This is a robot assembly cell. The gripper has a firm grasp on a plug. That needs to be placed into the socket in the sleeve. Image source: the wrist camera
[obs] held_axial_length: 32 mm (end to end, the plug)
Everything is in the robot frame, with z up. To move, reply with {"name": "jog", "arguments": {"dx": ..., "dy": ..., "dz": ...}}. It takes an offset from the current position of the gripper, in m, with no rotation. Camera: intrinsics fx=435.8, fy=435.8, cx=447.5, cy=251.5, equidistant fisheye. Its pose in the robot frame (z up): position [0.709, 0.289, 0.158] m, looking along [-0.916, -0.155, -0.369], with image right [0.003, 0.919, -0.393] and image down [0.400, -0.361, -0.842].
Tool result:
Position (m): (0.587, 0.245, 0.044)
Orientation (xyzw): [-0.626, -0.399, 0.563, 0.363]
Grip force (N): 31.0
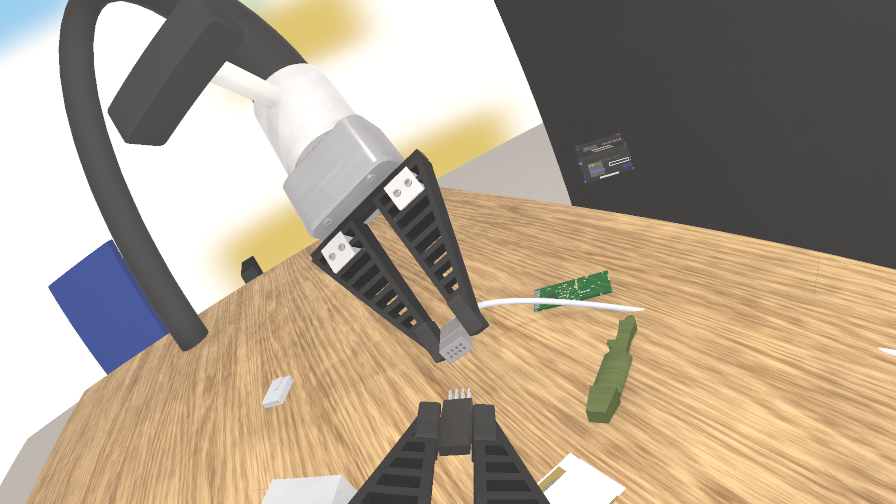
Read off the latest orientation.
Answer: [-0.626, -0.399, 0.563, 0.363]

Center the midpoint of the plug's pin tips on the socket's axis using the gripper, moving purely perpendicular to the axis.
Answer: {"name": "jog", "arguments": {"dx": 0.000, "dy": -0.001, "dz": 0.001}}
